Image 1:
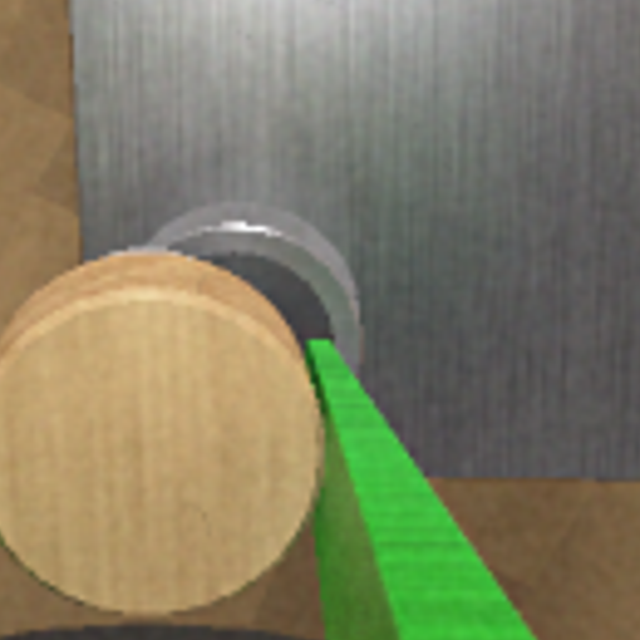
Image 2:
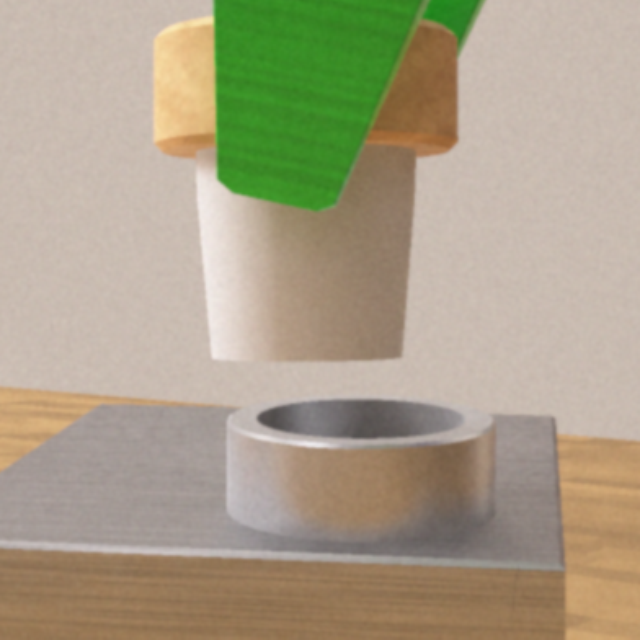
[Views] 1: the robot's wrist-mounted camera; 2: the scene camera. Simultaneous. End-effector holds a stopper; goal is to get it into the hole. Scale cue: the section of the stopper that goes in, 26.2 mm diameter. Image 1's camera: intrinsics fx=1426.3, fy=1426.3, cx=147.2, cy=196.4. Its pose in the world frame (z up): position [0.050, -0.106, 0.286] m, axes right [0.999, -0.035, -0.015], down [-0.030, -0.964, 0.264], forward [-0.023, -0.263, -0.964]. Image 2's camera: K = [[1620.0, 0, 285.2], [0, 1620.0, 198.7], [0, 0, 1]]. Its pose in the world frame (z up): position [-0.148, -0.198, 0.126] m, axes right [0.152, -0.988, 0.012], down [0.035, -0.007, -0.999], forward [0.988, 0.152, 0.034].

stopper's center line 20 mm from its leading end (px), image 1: (147, 391)
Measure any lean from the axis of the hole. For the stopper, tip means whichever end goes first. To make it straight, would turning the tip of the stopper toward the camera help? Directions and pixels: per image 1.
Yes
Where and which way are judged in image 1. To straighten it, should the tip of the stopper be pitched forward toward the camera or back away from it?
The tip should be pitched forward toward the camera.
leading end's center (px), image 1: (147, 332)
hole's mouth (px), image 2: (360, 417)
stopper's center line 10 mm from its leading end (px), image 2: (306, 273)
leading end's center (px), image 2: (307, 357)
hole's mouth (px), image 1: (235, 345)
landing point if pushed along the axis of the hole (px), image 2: (307, 433)
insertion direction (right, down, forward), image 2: [0.00, 1.00, 0.06]
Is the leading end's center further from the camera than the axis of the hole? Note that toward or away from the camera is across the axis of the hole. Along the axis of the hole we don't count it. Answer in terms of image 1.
no
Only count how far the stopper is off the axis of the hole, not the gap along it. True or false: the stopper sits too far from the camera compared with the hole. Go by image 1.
False
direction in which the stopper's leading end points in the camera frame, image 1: [0.00, -0.24, 0.97]
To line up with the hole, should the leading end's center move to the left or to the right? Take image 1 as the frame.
right
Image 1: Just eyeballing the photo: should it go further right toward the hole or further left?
It should go further right.
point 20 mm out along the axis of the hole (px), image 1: (228, 405)
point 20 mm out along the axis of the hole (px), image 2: (360, 260)
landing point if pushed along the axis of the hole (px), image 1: (154, 308)
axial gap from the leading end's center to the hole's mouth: 0.0092 m
